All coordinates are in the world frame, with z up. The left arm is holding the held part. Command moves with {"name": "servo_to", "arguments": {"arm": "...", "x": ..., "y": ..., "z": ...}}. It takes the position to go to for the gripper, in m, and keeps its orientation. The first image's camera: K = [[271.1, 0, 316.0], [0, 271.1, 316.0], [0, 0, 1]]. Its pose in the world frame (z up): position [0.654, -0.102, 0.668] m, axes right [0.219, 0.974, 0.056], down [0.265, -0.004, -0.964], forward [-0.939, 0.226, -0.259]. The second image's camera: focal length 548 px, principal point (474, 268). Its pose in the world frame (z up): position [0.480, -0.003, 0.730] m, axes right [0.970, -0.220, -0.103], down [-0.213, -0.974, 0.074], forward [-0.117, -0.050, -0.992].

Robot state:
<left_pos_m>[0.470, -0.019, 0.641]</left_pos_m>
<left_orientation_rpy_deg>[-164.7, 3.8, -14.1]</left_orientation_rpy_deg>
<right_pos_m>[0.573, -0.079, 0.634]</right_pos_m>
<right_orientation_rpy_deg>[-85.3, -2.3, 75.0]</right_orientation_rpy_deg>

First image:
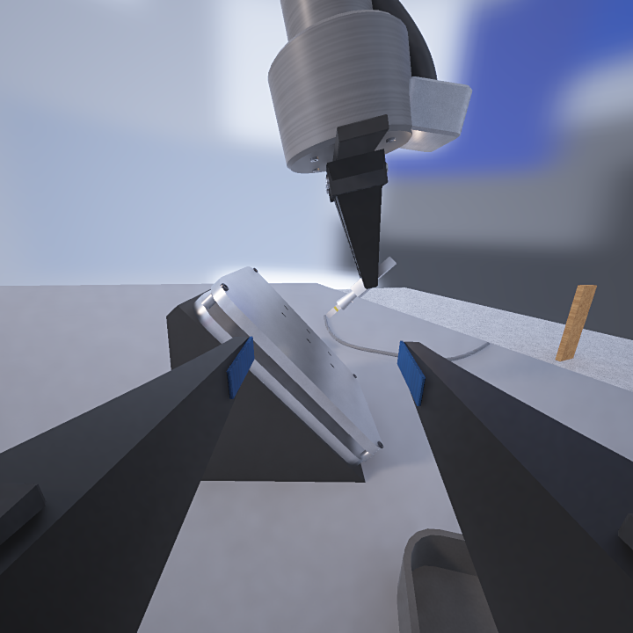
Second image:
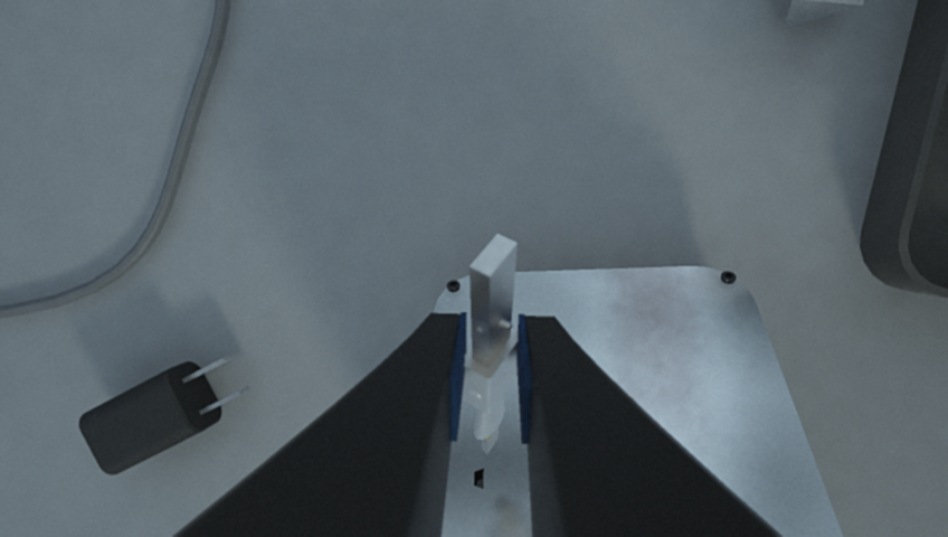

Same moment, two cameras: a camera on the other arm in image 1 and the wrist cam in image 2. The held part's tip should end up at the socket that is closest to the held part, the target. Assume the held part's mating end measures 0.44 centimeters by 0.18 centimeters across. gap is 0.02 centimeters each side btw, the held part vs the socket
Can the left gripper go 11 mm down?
{"name": "servo_to", "arguments": {"arm": "left", "x": 0.470, "y": -0.019, "z": 0.630}}

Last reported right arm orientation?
[-85.3, -2.3, 75.0]
